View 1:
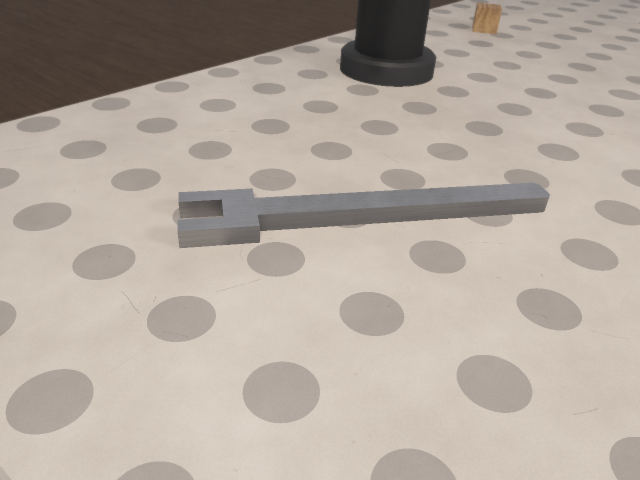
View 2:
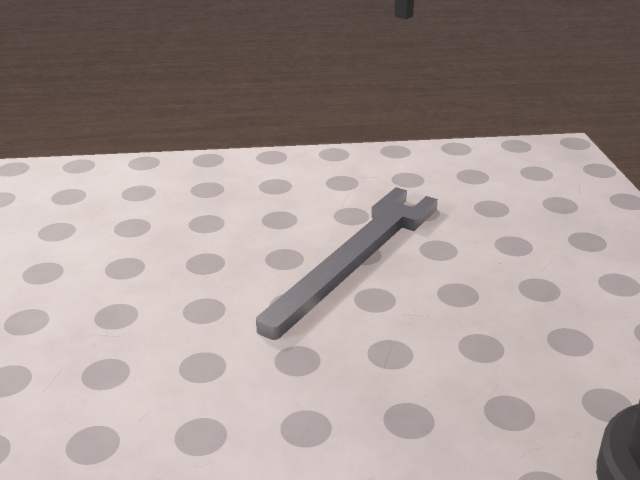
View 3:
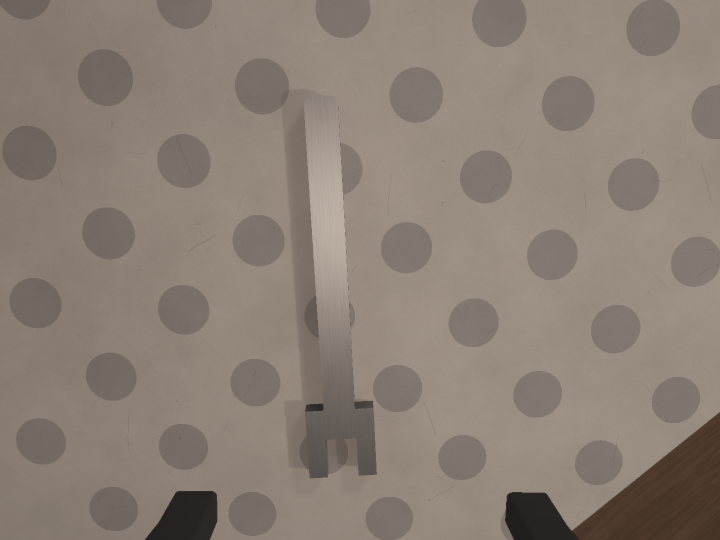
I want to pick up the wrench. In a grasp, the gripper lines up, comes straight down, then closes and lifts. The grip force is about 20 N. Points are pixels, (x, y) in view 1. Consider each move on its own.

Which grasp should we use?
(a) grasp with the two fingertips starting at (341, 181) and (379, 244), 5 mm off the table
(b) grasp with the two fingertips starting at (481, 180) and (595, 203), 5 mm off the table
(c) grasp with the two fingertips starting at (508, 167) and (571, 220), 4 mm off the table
(a)

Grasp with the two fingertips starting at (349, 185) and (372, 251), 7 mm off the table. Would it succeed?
Yes

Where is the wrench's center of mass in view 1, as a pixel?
(355, 208)

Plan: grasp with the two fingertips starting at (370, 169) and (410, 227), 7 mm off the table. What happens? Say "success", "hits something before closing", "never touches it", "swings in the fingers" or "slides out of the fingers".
success

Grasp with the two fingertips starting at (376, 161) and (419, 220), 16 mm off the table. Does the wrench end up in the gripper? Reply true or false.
false

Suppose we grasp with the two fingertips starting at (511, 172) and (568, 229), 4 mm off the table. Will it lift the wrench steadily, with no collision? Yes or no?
No
